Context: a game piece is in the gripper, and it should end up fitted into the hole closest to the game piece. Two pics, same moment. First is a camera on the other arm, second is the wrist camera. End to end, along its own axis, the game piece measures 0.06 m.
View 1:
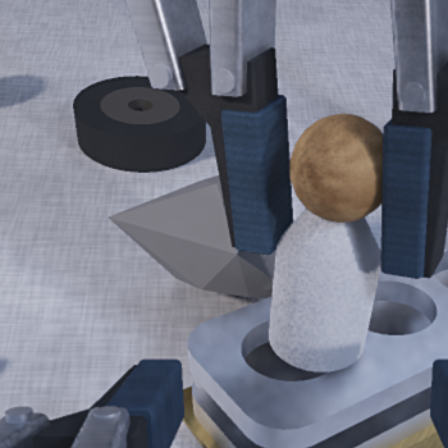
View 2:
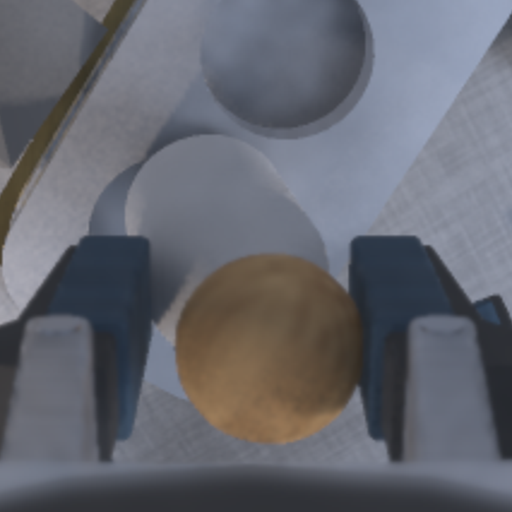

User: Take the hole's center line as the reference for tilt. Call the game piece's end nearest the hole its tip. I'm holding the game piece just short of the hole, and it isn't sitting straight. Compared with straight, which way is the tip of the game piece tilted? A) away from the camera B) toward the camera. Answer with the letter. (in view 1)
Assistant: A
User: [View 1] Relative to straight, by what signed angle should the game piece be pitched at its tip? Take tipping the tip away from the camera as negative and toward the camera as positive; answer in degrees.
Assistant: +4°
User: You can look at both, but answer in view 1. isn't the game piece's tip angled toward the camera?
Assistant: no
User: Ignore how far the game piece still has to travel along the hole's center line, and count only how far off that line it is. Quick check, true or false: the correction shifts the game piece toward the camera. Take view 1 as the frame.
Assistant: True
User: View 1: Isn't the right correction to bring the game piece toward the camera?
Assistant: Yes
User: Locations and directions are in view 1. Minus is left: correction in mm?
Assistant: -6 mm
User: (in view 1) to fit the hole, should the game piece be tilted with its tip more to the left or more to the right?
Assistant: right
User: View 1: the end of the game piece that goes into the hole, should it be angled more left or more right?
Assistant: right
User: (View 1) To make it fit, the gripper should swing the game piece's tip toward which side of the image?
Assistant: Right
